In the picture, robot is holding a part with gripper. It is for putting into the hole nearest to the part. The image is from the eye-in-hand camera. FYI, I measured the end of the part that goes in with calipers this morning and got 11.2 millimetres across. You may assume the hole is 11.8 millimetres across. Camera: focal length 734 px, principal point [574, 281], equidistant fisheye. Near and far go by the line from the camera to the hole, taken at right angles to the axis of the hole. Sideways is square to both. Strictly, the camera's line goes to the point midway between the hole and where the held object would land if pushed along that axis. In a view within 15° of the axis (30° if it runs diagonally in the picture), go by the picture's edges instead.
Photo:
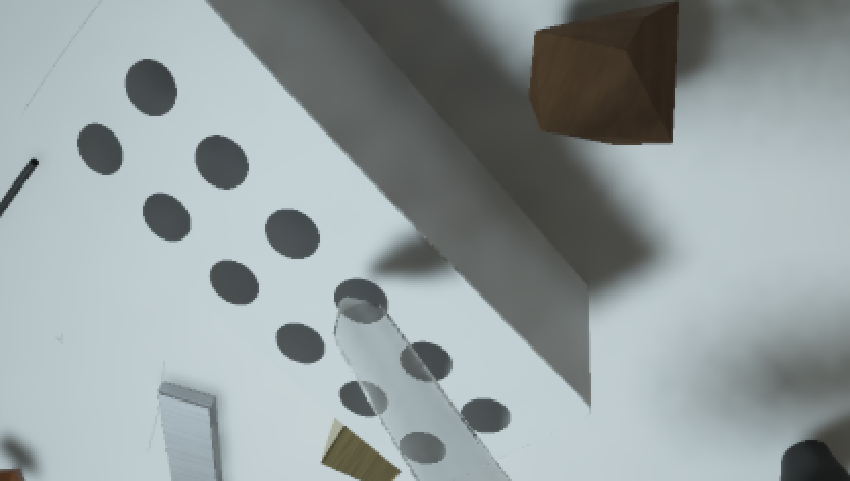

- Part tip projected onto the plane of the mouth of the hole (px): [356, 279]
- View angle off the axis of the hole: 40 deg
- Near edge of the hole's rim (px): [369, 280]

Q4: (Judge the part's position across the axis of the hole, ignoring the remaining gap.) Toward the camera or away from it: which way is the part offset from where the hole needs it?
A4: Toward

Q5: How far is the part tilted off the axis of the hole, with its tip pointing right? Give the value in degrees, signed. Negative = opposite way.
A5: -27

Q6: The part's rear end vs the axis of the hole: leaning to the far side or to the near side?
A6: Near side

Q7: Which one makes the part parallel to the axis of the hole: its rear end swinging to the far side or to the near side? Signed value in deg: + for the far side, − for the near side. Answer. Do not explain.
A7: 19
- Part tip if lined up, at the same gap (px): [352, 325]
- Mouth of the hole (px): [361, 301]
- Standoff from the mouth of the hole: 7.8 mm
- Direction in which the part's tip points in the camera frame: [-0.54, -0.45, 0.72]
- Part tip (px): [346, 303]
